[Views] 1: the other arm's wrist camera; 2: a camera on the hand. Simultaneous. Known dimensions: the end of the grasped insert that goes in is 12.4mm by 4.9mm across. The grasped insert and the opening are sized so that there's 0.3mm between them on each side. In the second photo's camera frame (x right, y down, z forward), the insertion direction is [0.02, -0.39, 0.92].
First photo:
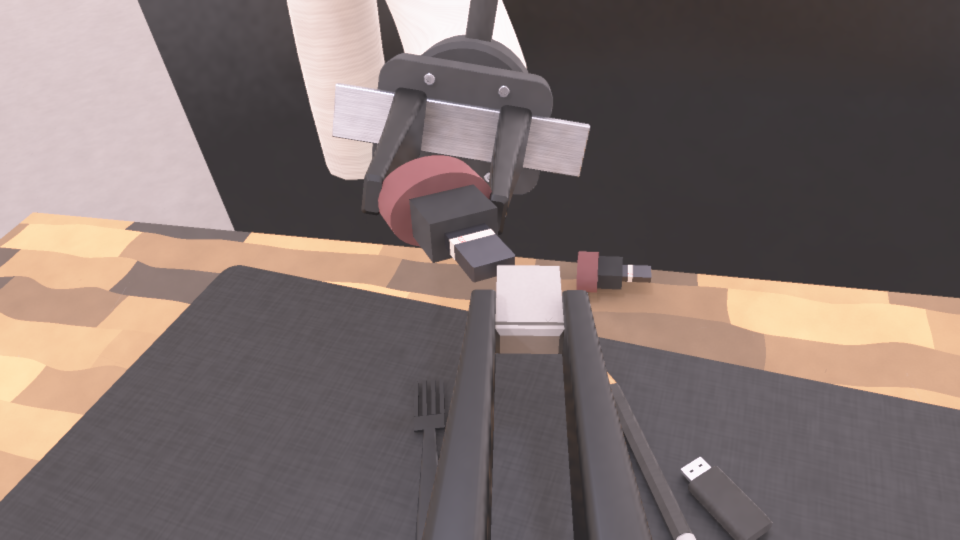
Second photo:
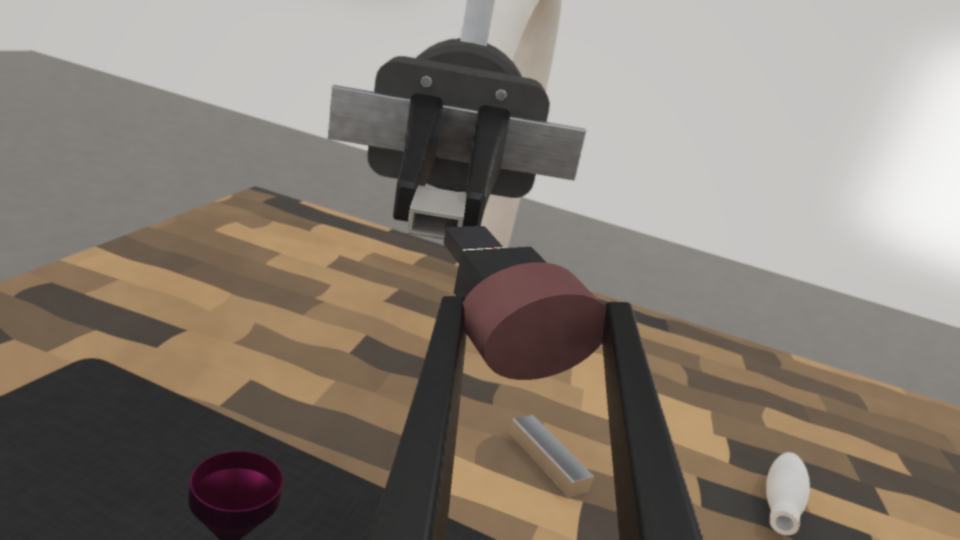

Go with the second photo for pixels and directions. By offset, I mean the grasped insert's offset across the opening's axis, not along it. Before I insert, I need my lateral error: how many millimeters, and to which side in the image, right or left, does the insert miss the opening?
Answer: 9 mm, right
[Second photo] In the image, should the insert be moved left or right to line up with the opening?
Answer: Left
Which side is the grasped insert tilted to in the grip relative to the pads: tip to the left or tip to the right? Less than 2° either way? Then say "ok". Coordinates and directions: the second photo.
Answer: left
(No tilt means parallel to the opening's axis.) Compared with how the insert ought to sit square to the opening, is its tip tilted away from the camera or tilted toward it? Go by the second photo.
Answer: Toward it
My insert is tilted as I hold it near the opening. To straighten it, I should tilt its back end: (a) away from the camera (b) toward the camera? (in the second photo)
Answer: b
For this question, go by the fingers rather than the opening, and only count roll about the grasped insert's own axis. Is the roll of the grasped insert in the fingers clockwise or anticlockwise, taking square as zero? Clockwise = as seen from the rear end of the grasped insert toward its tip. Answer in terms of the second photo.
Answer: clockwise
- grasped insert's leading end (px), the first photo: [494, 269]
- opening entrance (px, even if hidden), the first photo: [527, 276]
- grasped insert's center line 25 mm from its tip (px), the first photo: [457, 227]
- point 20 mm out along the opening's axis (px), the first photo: [526, 230]
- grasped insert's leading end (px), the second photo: [463, 233]
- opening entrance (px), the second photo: [434, 225]
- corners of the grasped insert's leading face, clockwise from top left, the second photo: [446, 227], [483, 225], [480, 240], [443, 241]
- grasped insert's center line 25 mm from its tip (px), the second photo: [501, 279]
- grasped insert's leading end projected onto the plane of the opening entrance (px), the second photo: [464, 230]
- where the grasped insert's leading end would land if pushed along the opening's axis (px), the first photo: [494, 277]
